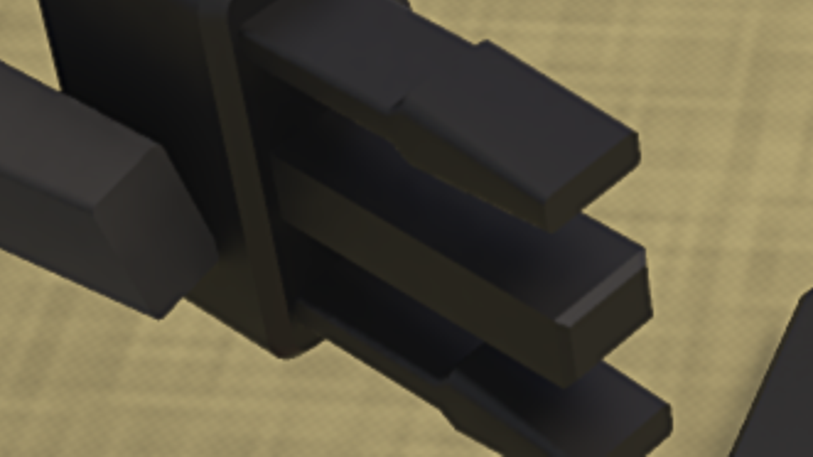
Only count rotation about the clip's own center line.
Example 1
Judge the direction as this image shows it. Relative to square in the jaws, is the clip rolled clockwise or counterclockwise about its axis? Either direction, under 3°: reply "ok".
clockwise
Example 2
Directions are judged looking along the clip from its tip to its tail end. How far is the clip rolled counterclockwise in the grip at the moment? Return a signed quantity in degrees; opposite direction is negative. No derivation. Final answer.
-12.8
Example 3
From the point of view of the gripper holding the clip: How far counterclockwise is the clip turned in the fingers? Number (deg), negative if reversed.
12.8
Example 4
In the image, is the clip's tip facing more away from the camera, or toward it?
toward
